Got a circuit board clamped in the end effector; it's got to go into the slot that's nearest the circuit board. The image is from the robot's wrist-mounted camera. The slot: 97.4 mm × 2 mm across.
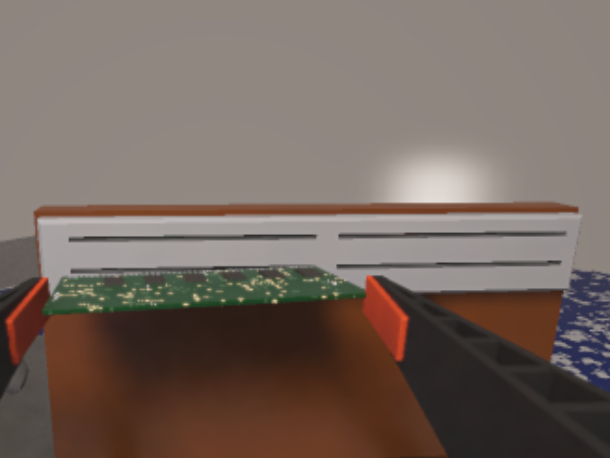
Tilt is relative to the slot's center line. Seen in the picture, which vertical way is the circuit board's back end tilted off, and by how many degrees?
Up, 5°
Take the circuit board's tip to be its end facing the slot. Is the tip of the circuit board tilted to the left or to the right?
The tip is tilted to the left.
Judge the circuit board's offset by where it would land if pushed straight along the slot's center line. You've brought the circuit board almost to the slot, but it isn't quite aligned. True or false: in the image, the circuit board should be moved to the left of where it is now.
False
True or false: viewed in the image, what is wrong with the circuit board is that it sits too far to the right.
False
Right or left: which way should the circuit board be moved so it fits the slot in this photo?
right
